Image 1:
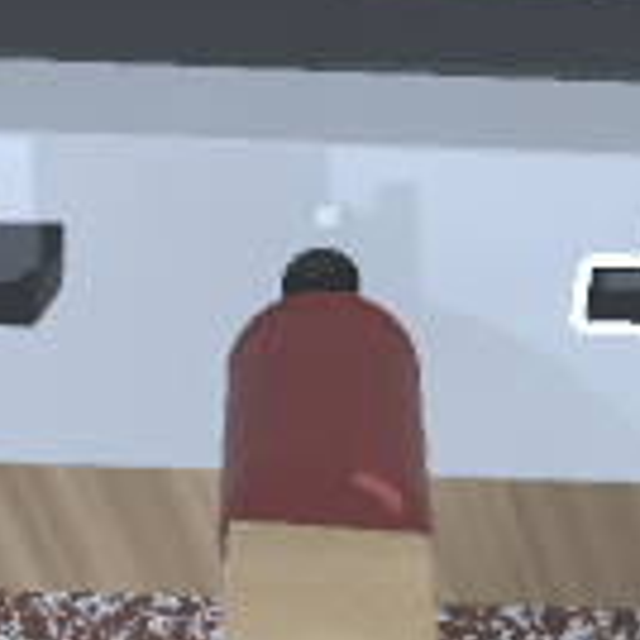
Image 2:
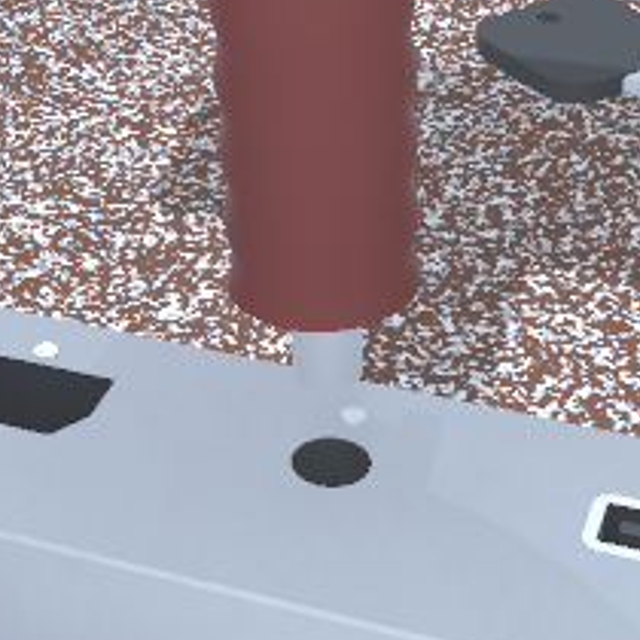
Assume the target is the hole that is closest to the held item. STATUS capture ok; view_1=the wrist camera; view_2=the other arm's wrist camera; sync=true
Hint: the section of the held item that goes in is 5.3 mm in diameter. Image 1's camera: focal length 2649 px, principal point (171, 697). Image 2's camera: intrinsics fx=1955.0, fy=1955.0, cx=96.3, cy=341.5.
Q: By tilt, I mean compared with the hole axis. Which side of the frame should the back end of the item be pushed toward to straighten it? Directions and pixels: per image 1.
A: Right
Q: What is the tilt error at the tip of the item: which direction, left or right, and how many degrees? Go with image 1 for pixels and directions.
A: Right, 4°
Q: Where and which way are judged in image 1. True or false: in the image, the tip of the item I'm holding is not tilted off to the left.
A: True
